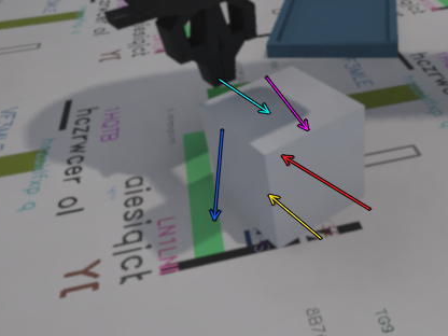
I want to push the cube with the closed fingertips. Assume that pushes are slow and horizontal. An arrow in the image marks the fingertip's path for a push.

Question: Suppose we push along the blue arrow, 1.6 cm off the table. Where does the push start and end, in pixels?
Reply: From (222, 130) to (214, 219)

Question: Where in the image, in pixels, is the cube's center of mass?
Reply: (285, 153)

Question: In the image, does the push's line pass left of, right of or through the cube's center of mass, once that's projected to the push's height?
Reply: Left of it

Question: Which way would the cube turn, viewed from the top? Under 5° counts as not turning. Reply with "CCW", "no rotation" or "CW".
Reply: CCW
